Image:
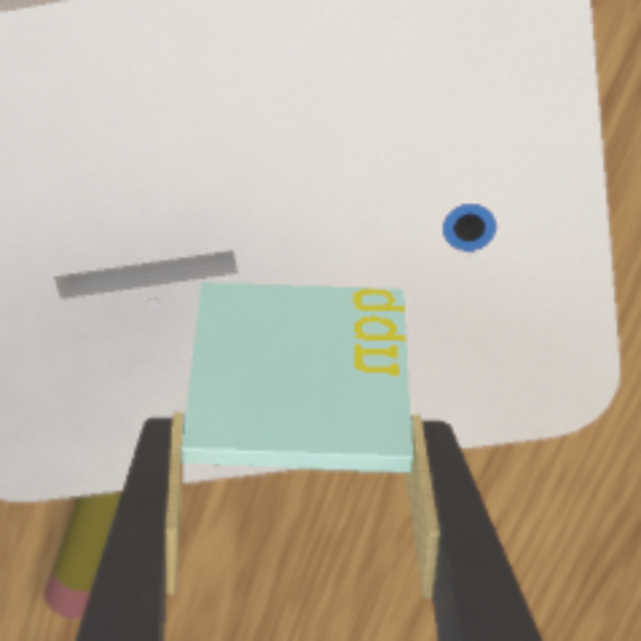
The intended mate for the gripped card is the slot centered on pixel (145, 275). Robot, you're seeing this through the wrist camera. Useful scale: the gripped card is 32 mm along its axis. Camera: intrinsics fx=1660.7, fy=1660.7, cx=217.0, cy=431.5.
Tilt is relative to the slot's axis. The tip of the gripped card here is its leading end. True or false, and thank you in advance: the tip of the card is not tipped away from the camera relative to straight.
True

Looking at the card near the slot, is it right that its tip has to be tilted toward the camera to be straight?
No

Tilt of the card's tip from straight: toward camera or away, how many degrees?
Toward, 3°

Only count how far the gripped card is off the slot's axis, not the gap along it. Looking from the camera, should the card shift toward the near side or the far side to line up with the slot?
Far side

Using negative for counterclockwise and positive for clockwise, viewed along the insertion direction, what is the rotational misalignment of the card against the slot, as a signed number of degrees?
+12°

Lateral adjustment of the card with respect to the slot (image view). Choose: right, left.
Left

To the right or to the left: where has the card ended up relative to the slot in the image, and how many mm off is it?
To the right, 20.1 mm
